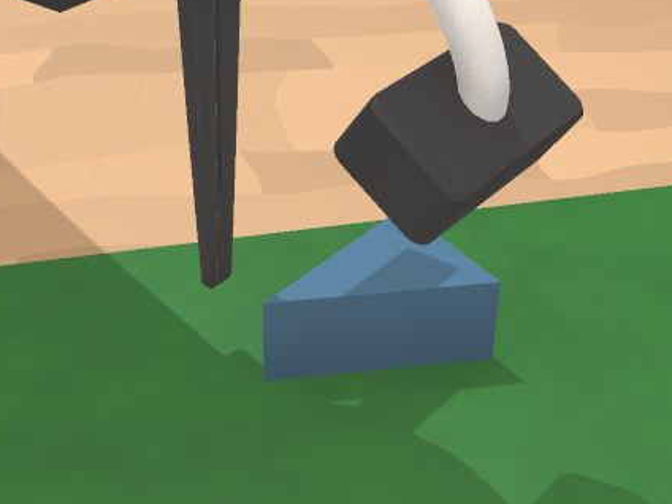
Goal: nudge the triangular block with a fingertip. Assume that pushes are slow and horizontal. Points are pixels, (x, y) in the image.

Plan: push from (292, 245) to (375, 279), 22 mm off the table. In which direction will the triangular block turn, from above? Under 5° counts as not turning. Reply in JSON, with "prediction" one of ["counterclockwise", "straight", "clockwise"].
{"prediction": "straight"}
